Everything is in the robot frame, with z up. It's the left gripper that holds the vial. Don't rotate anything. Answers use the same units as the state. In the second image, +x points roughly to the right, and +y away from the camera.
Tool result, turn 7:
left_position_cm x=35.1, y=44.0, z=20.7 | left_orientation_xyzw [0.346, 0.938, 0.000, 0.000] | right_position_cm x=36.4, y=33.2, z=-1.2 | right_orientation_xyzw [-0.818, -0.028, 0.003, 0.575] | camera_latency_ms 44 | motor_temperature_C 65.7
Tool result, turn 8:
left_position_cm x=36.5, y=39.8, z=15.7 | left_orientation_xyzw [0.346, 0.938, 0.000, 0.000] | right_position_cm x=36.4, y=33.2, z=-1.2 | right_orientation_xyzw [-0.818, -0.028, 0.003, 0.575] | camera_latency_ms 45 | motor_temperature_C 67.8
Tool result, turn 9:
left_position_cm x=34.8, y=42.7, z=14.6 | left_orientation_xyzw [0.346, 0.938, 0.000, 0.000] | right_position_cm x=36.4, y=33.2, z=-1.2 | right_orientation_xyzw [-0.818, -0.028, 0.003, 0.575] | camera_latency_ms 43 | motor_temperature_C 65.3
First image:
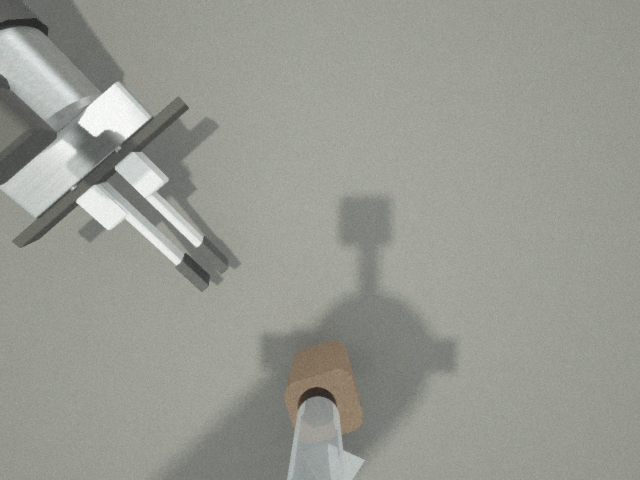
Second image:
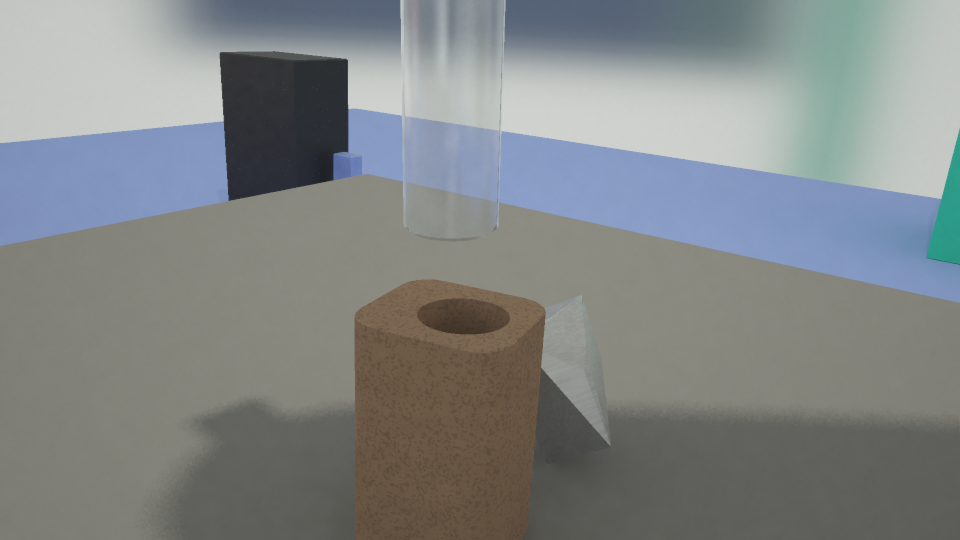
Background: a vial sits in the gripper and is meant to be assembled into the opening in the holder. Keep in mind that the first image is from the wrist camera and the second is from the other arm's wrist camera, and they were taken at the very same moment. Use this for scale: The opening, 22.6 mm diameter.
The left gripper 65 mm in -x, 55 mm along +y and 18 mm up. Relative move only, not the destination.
x=-6.5, y=5.5, z=1.8
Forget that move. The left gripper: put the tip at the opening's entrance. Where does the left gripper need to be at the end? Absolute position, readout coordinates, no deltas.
x=35.2, y=43.0, z=12.3
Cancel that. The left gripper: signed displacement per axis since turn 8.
x=-1.7, y=2.9, z=-1.1
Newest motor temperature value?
65.3 C
